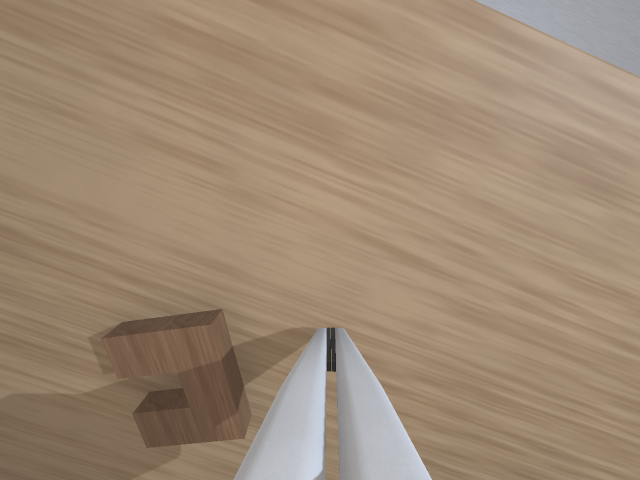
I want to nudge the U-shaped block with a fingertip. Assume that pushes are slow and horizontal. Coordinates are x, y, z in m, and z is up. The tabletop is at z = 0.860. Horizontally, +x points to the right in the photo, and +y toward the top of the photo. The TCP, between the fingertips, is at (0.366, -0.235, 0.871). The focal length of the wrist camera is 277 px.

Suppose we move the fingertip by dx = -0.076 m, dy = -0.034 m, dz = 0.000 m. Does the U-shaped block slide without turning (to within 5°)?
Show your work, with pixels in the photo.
The push goes from (330, 332) to (196, 381).
In the photo, it goes mostly left.
The center of mass is at (188, 379). Projected to the push's height, it's at (185, 383).
The push's line passes through the center of mass.
Pushing left, through the center of mass, slides it with almost no turn.
Answer: Yes

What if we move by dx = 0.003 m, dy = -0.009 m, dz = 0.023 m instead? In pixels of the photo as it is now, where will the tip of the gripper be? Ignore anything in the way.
(338, 378)

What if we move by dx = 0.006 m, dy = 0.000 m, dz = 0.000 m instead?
(342, 332)
